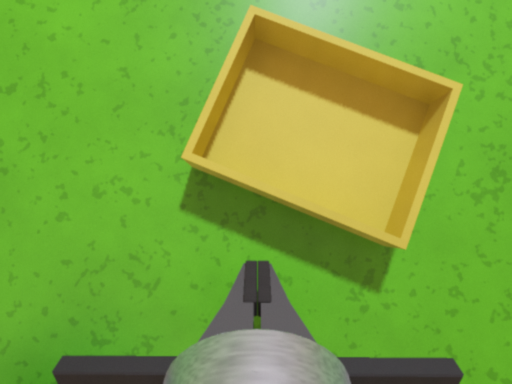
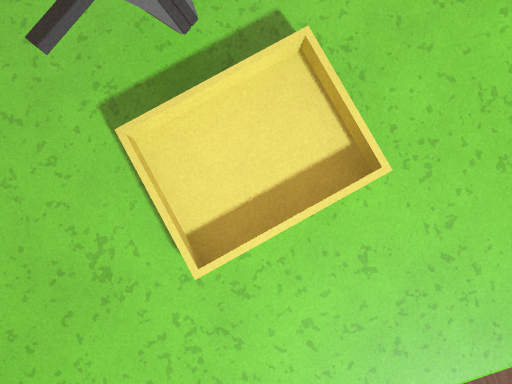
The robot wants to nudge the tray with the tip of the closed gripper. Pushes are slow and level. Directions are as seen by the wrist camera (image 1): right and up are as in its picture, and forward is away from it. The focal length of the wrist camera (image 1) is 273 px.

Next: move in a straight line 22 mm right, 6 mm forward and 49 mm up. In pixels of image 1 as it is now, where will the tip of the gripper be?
(299, 170)

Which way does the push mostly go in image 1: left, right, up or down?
up

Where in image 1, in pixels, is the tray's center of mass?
(317, 130)

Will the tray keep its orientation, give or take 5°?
Yes

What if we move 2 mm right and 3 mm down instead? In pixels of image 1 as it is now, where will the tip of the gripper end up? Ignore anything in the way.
(262, 272)

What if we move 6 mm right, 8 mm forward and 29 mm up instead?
(268, 209)
